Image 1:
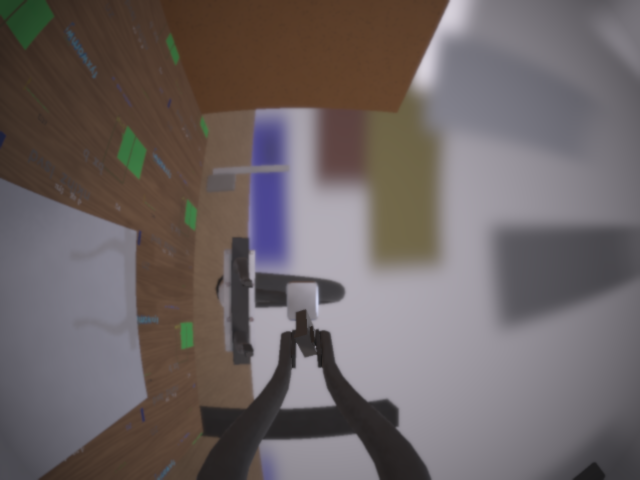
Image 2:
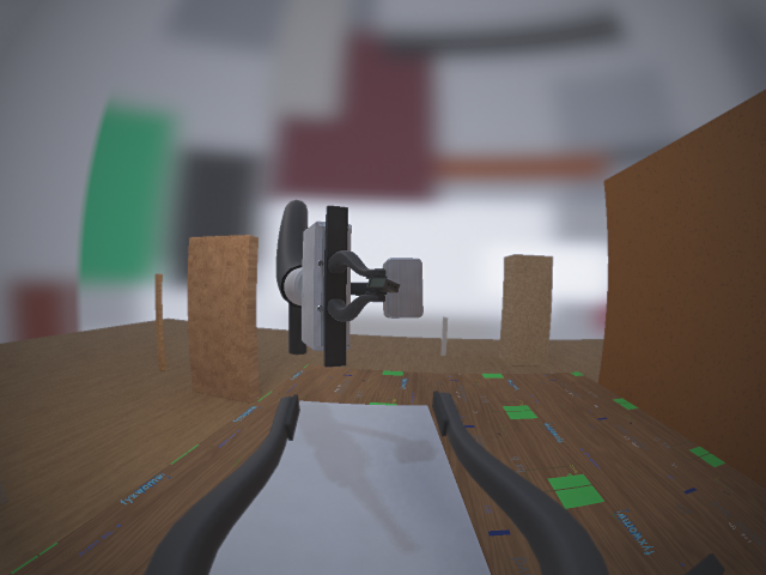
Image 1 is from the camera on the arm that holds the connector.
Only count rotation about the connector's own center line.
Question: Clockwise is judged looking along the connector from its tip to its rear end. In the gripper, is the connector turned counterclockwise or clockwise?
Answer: clockwise
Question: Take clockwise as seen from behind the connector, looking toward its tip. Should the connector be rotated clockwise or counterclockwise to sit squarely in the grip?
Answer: clockwise
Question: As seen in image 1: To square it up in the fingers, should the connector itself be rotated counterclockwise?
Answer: no
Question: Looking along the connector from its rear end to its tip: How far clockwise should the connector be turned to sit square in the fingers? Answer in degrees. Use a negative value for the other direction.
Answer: 19
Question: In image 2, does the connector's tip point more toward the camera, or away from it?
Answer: toward
